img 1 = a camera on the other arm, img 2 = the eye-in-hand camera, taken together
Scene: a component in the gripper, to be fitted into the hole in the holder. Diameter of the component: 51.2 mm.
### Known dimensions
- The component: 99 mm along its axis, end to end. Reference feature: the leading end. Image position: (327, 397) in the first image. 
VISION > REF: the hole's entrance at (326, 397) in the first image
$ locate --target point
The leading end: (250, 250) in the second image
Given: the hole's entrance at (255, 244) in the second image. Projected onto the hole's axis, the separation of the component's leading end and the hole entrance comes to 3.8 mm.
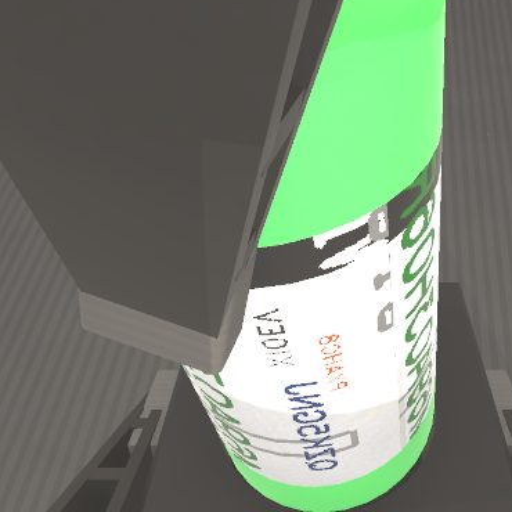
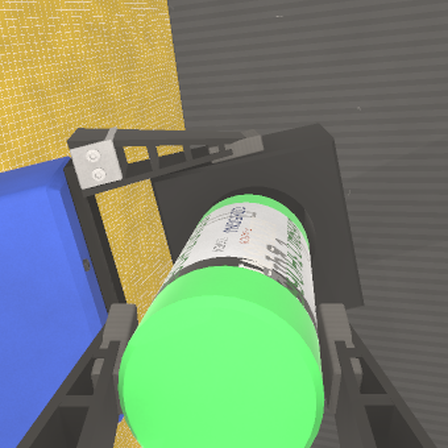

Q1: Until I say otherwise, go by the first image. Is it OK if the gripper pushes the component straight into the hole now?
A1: Not yet. Swing the component's tail end 6 deg right and 6 deg away from the camera, pivoting on its leading end. Move the component 2.6 mm away from the camera. Then guide it straight in.
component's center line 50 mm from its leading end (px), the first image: (296, 258)
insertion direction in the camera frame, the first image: [0.00, 0.84, 0.54]
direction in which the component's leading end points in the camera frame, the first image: [0.11, 0.77, 0.62]
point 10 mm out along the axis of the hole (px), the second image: (257, 254)
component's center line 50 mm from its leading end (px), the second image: (238, 303)
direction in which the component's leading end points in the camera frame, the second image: [0.11, -0.13, 0.99]
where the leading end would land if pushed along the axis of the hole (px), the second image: (250, 246)
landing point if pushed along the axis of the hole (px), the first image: (327, 407)
